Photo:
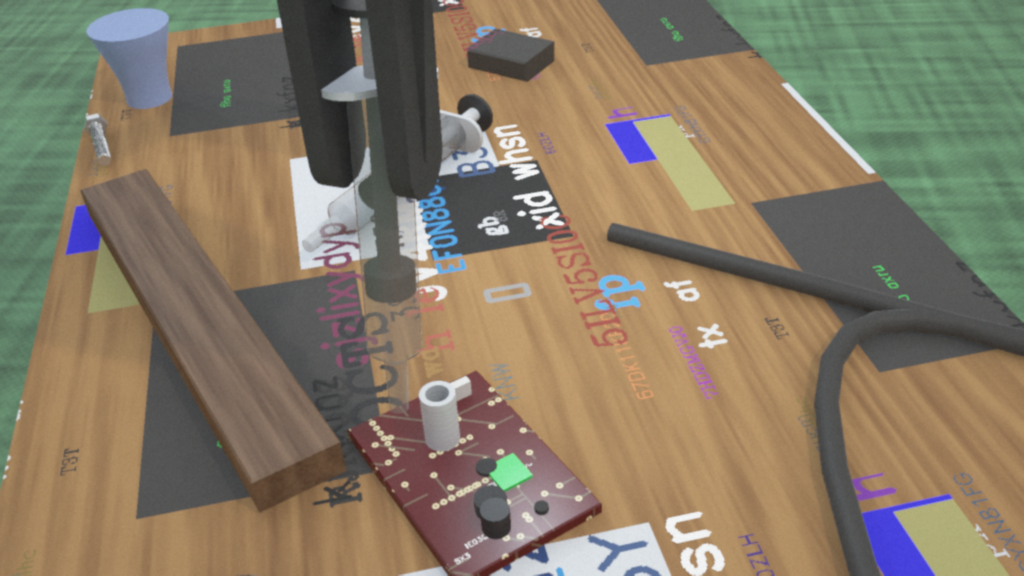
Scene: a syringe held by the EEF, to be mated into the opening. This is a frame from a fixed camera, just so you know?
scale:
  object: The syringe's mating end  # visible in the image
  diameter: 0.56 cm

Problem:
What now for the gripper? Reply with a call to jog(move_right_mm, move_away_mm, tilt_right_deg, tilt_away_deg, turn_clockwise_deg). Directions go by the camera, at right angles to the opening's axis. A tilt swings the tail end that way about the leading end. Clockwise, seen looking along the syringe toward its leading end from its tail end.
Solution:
jog(9.5, 3.4, -4, -6, 0)
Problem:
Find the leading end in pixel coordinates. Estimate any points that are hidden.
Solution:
(399, 407)
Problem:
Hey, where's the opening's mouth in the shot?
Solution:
(437, 393)
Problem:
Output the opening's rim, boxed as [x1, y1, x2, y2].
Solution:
[424, 385, 449, 402]
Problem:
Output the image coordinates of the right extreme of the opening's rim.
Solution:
(449, 391)
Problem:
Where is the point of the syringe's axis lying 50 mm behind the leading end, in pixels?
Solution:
(386, 221)
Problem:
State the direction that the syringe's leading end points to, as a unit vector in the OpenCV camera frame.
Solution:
[0.00, 0.86, 0.51]
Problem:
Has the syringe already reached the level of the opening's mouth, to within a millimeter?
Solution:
yes
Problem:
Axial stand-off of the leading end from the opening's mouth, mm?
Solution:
0.4 mm
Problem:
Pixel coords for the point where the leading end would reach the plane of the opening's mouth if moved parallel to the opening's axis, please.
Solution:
(399, 409)
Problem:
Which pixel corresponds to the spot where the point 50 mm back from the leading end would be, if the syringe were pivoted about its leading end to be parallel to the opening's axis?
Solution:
(371, 236)
